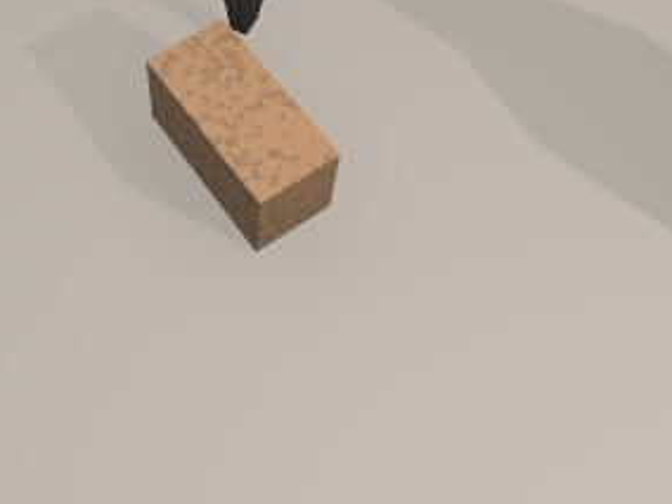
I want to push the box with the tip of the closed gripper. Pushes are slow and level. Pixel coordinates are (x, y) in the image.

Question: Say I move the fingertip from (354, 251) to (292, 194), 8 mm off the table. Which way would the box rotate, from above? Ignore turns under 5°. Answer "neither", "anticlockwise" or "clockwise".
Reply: neither
